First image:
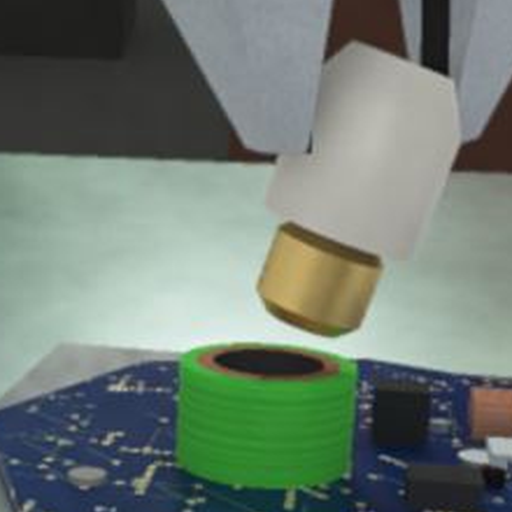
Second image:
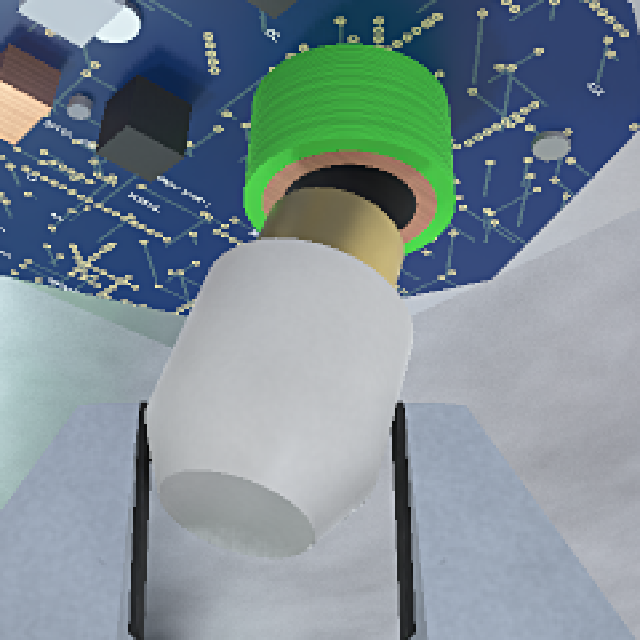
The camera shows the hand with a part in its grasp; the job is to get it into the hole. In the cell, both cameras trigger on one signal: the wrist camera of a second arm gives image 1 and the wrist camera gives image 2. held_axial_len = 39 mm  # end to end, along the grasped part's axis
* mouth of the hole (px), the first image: [269, 362]
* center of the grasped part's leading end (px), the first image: [302, 322]
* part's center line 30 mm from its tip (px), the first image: [379, 121]
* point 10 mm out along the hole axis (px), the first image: [273, 295]
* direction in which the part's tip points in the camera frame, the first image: [-0.35, 0.90, 0.26]
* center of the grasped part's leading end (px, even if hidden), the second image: [338, 227]
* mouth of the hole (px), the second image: [349, 206]
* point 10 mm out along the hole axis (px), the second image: [348, 275]
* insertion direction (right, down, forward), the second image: [0.06, -0.84, 0.54]
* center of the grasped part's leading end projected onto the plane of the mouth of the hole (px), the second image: [340, 179]
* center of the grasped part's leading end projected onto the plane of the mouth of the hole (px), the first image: [299, 369]
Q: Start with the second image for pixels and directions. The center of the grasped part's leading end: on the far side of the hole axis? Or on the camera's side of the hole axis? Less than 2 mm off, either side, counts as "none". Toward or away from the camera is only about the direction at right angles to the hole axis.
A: camera's side
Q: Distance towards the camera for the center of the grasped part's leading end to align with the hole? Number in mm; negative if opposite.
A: -5.4
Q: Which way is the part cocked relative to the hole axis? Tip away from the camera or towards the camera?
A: away
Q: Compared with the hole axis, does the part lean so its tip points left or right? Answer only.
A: right
